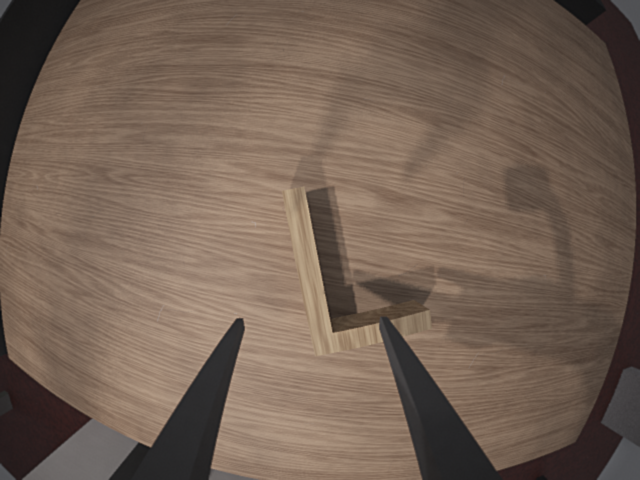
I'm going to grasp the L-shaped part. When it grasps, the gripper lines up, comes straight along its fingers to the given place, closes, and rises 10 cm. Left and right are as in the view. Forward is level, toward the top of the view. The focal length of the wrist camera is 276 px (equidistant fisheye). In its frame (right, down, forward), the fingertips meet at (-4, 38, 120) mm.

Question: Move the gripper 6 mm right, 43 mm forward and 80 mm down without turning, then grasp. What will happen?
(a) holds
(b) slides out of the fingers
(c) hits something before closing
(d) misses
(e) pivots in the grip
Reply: a

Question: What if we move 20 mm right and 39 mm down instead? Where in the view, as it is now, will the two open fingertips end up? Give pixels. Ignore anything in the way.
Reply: (293, 303) and (395, 300)

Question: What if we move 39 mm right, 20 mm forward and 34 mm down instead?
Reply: (325, 270) and (428, 268)

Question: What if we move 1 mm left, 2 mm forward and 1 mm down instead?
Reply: (241, 319) and (376, 318)

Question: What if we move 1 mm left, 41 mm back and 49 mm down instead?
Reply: (263, 358) and (356, 357)

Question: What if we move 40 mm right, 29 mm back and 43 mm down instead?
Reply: (326, 345) and (419, 339)

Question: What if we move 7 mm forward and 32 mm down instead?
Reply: (256, 293) and (366, 293)

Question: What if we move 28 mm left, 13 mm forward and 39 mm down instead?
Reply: (213, 281) and (316, 282)

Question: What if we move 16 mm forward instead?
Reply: (242, 289) and (380, 288)
